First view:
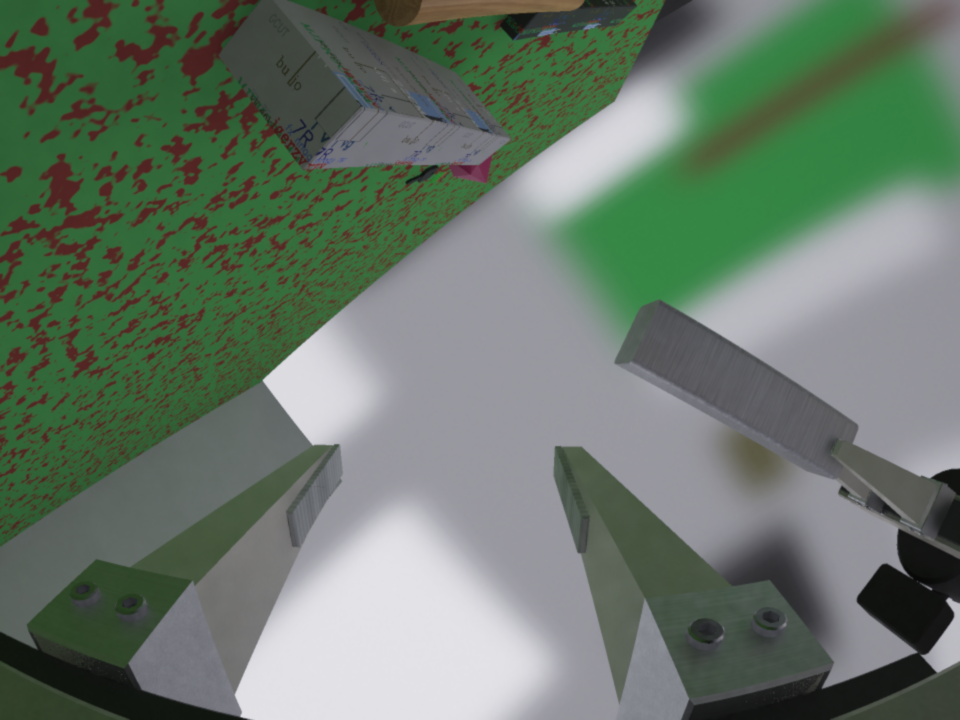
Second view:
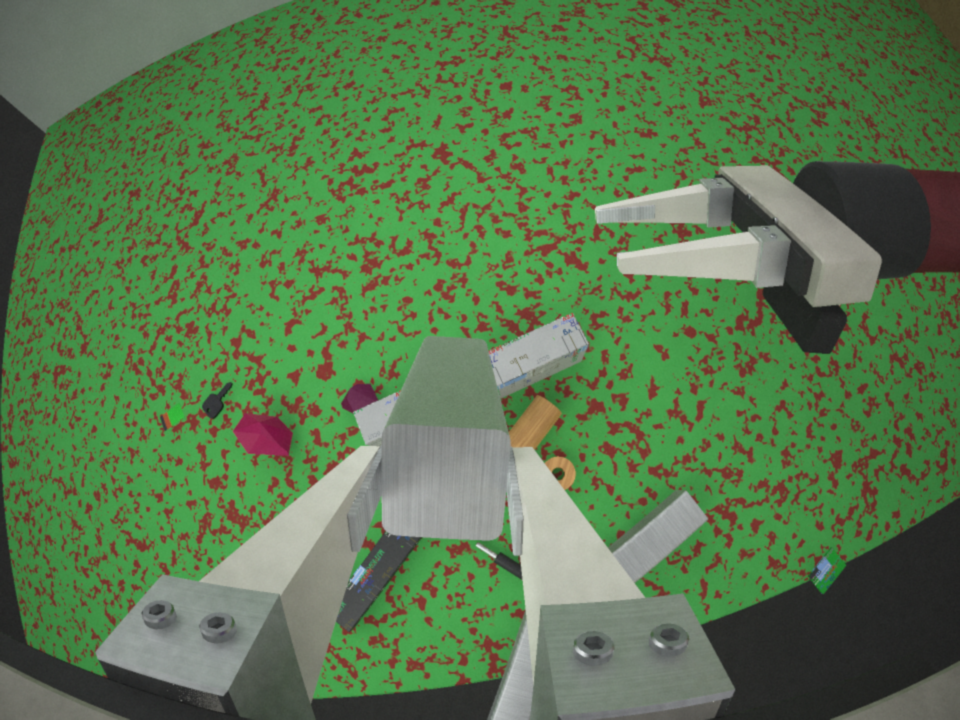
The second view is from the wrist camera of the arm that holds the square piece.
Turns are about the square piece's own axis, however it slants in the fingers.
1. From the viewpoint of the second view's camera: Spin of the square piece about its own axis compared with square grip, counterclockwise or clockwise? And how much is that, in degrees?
clockwise, 4 deg

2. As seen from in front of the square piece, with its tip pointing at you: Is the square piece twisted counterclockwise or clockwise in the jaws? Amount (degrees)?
counterclockwise, 4 deg
